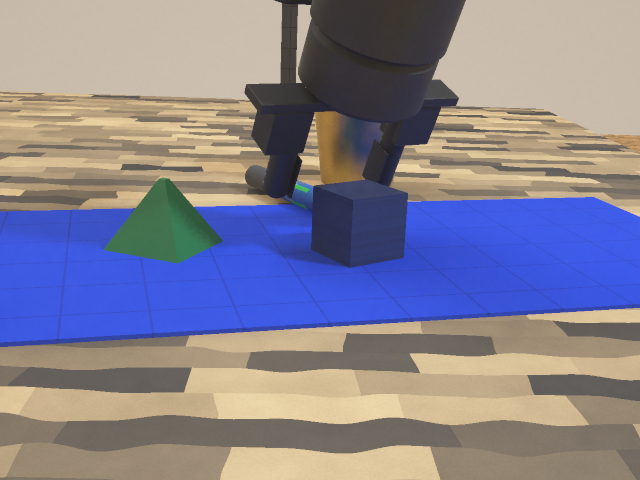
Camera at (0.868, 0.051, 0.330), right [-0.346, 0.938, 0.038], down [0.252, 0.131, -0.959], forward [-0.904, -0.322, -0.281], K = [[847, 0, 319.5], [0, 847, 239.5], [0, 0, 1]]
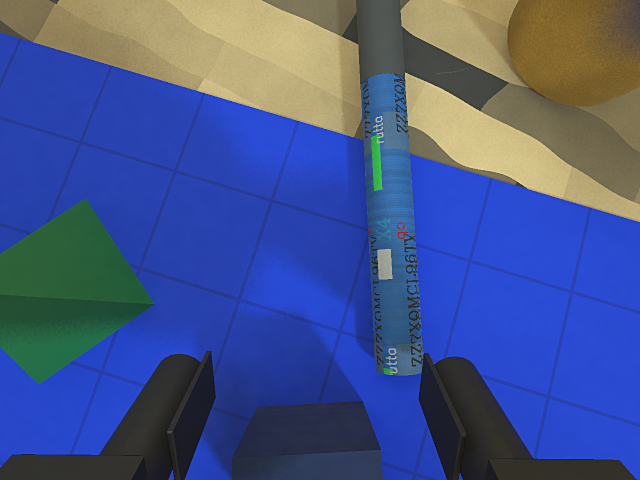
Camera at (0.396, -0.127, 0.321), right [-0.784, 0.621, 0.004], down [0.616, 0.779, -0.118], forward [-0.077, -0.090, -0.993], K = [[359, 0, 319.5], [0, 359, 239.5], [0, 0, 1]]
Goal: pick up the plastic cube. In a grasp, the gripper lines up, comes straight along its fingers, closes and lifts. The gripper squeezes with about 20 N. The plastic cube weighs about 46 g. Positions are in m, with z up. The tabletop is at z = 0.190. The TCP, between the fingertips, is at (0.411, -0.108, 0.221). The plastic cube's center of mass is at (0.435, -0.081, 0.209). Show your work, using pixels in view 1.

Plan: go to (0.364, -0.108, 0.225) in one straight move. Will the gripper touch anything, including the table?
Path of the gripper's tip: (327, 186) to (352, 164)
Height above the table: 0.031 m to 0.035 m
Nothing is in the way.
Answer: No.
